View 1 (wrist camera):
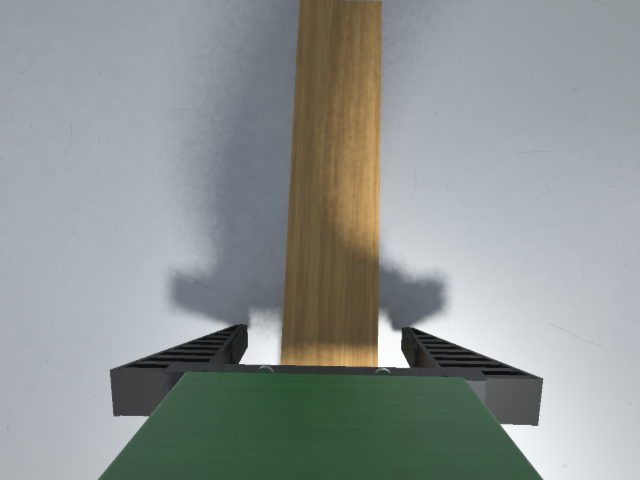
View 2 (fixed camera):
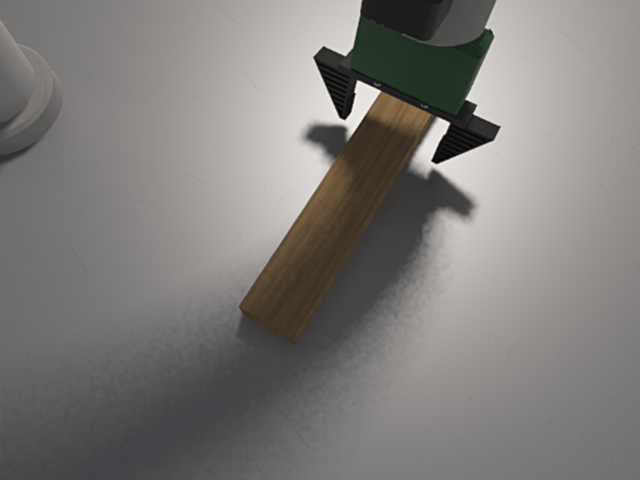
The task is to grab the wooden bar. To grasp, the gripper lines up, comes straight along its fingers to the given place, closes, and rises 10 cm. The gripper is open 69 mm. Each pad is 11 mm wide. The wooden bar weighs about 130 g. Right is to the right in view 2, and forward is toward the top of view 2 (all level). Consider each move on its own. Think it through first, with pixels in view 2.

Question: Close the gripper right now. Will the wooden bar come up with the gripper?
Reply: Open fingertips: (348, 117) and (433, 157)
Their height above the table: 12 mm
Way in: clear.
The fingers overlap it by 10 mm from their tips.
Width at the pads: 41 mm
Once gripped, the pads press on it head-on.
Weight: about 130 g
Center of mass: (366, 168)
The pads can hold that.
Answer: Yes.

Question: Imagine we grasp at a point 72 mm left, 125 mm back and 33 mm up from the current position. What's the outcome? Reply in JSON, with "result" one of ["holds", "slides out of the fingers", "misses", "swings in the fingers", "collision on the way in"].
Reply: Open fingertips: (235, 260) and (335, 315)
Their height above the table: 44 mm
Way in: clear.
Between the pads: nothing. They close 24 mm short of it.
Answer: {"result": "misses"}

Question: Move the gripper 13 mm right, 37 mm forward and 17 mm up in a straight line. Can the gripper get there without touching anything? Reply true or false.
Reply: Path of the gripper's tip: (390, 136) to (408, 81)
Height above the table: 12 mm to 28 mm
Nothing is in the way.
Answer: true

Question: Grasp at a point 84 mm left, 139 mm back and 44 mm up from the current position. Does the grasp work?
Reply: Open fingertips: (211, 278) and (316, 336)
Their height above the table: 55 mm
Way in: clear.
Between the pads: nothing. They close 133 mm to the side of it.
Answer: No.
